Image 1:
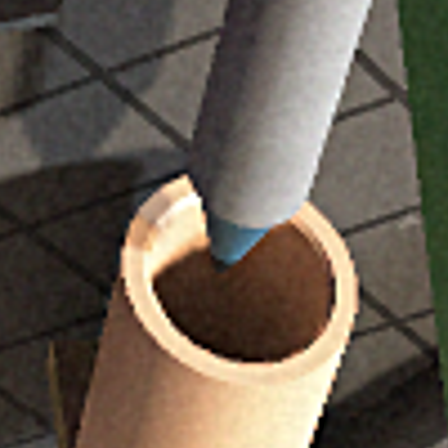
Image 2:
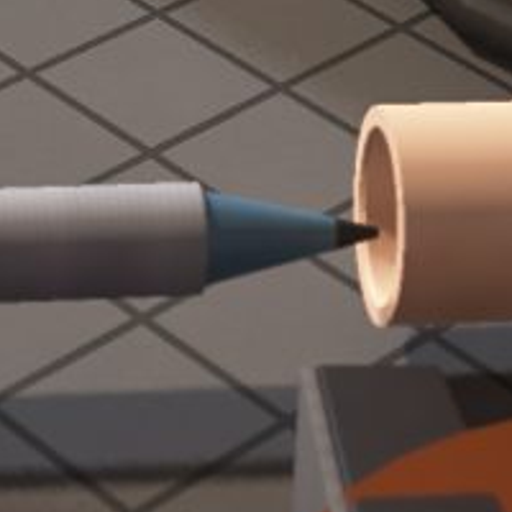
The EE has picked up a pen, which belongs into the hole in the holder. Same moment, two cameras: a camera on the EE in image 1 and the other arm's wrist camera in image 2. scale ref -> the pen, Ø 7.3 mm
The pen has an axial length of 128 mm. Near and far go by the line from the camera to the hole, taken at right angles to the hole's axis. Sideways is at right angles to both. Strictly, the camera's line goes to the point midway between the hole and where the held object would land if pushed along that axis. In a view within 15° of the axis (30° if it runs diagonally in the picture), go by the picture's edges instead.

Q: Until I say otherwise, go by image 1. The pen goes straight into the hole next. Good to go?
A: Yes. It's lined up and straight, so slide it straight in.

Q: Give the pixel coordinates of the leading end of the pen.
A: (219, 268)

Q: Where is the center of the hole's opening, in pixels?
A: (239, 275)

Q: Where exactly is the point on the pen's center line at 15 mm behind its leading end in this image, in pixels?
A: (255, 145)

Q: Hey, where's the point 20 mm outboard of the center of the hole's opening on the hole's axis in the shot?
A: (289, 108)

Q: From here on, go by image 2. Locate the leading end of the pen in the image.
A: (378, 232)

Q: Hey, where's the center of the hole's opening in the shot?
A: (377, 216)

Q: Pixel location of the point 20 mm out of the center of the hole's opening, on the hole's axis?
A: (74, 227)

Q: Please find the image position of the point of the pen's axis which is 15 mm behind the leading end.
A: (150, 240)

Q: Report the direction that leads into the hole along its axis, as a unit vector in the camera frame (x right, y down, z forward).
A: [0.99, -0.04, 0.12]

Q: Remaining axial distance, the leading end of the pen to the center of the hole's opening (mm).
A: 0.2 mm

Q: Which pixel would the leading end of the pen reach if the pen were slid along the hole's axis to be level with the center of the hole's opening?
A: (380, 232)

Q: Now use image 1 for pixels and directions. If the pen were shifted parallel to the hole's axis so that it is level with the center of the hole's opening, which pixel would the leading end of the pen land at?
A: (219, 270)

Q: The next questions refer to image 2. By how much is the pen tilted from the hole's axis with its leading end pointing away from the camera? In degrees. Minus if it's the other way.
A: 0
